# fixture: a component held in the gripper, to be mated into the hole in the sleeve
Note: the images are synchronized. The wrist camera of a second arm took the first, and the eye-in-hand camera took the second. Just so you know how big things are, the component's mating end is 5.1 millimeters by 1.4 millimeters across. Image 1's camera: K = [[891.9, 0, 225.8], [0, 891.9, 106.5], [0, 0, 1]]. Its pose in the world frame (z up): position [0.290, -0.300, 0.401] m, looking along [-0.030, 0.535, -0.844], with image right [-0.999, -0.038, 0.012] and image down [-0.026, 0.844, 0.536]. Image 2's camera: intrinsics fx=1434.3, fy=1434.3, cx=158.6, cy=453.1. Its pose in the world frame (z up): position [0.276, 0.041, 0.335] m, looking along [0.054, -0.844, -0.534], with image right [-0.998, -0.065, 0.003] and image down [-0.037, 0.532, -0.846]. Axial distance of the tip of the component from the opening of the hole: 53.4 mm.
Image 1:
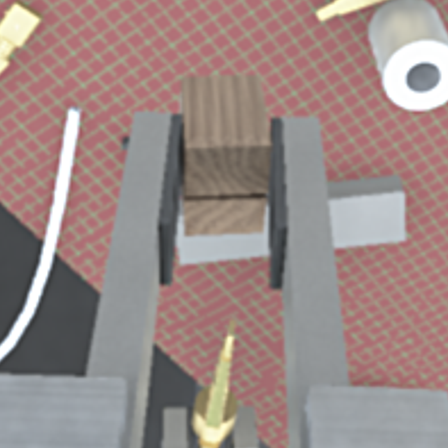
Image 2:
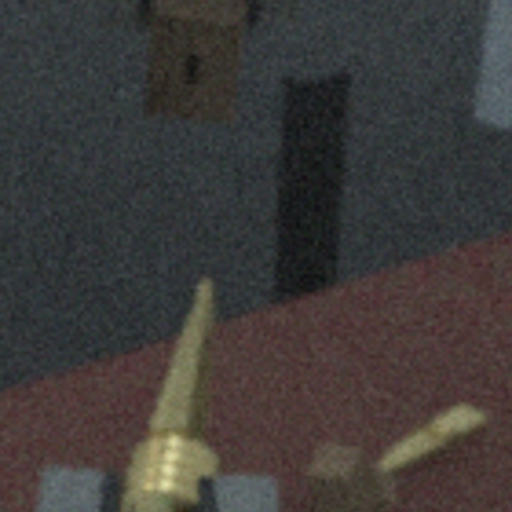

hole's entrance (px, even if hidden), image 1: (220, 199)
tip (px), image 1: (231, 328)
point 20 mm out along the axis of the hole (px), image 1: (216, 262)
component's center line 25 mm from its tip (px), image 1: (220, 382)
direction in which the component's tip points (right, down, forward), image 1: [0.11, -0.73, -0.68]
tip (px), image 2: (208, 293)
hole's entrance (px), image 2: (193, 69)
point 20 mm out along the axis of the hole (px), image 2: (187, 130)
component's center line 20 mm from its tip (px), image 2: (191, 385)
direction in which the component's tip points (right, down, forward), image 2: [0.13, -0.67, 0.73]
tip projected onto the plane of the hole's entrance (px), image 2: (221, 106)
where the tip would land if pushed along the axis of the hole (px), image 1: (243, 175)

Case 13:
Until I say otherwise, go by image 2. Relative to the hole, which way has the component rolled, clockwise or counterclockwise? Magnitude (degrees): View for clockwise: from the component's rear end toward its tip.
Hard to tell from this view: somewhere between 8° counterclockwise and 35° counterclockwise. I'd look again from closer, or from another side.

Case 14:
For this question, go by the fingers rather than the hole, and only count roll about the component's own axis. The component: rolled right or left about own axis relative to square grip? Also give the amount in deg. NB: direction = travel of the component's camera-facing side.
Can't tell exactly from this view: somewhere between 24° left and 4° right. A closer look or another angle would help.

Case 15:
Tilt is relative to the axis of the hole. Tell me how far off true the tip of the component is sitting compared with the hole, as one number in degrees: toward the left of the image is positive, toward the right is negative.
-4°

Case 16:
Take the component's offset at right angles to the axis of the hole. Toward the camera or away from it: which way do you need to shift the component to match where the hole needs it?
Toward

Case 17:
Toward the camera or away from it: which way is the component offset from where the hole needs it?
Away
